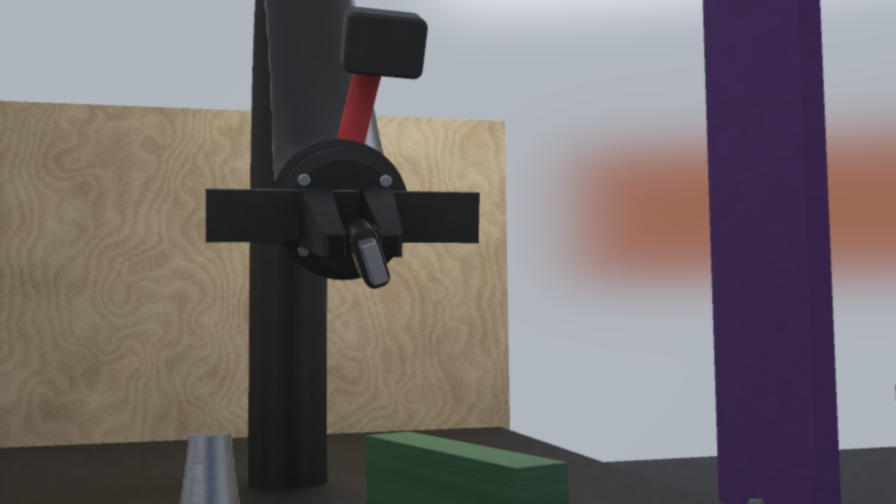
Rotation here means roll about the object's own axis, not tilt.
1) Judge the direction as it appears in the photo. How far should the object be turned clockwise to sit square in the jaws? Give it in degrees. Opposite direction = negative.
19

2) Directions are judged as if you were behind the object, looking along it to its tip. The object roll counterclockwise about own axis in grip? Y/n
no

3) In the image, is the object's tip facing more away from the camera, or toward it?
toward

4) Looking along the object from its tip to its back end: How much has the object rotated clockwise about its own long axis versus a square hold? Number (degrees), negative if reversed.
-19
